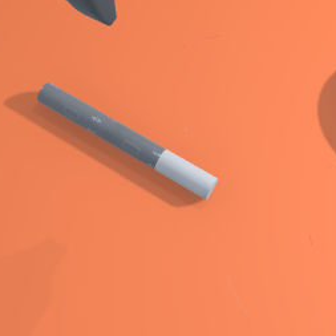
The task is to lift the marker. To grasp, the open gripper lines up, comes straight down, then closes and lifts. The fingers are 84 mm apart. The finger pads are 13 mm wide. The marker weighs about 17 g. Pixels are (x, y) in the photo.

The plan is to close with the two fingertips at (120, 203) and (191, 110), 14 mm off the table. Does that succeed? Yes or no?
No
